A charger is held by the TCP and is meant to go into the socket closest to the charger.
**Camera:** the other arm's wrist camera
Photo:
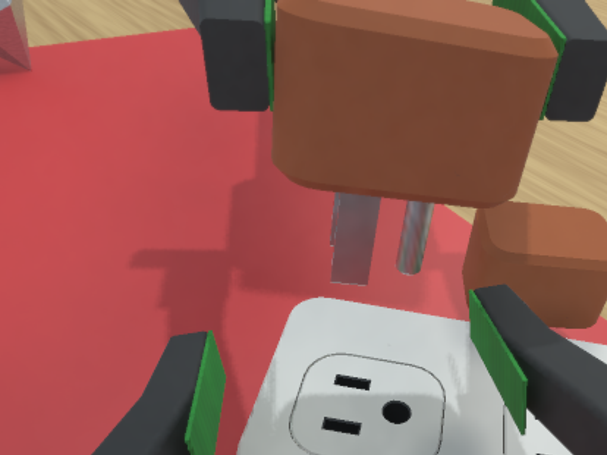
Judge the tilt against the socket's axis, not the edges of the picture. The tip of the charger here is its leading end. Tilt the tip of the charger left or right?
Right
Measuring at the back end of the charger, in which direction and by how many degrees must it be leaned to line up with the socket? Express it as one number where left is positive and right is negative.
+3°
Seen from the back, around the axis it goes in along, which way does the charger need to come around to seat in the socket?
Clockwise
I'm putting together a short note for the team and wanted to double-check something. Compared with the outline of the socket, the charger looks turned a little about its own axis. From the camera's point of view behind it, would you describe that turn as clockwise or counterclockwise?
Counterclockwise
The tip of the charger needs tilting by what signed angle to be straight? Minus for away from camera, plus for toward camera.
-7°
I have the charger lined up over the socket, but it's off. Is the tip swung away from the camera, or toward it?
Toward the camera.
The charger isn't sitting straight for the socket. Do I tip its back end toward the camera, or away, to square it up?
Toward
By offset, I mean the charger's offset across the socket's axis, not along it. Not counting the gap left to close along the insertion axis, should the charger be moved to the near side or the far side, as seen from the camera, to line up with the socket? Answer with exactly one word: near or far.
near
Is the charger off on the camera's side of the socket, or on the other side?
the other side
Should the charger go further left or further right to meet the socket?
right
